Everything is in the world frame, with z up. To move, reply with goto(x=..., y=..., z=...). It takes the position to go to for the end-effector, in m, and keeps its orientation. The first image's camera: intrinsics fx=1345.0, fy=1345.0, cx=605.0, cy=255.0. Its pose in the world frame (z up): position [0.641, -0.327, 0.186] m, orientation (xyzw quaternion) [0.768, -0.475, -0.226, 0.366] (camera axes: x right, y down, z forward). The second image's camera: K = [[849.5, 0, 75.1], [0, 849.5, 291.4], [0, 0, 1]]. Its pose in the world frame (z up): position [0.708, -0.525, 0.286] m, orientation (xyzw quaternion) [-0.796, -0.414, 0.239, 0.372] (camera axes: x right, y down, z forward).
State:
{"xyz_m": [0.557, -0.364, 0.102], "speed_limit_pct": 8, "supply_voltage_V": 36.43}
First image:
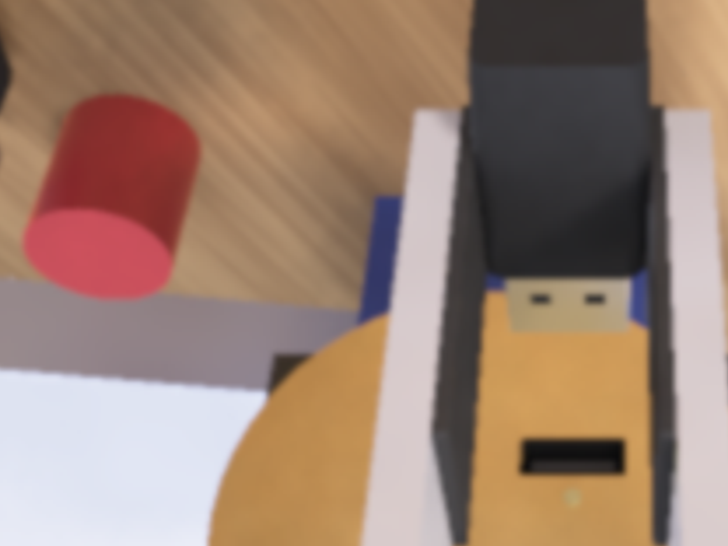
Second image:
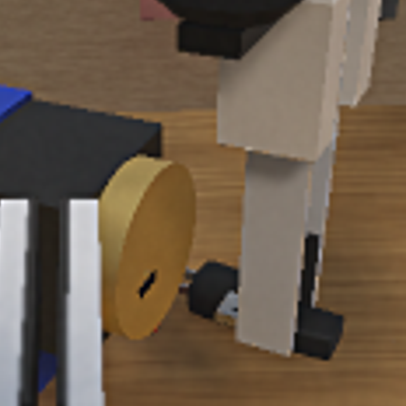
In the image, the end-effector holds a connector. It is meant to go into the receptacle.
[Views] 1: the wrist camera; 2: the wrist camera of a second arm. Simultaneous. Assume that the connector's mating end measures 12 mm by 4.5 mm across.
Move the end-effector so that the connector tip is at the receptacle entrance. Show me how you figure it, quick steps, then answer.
Now at [0.557, -0.364, 0.102]
Move by [-0.025, -0.013, 0.000]
x: 0.557 - 0.025 = 0.532
y: -0.364 - 0.013 = -0.377
z: 0.102 + 0.000 = 0.102
Answer: goto(x=0.532, y=-0.377, z=0.102)

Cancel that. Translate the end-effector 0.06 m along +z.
goto(x=0.557, y=-0.364, z=0.162)

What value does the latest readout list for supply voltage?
36.43 V
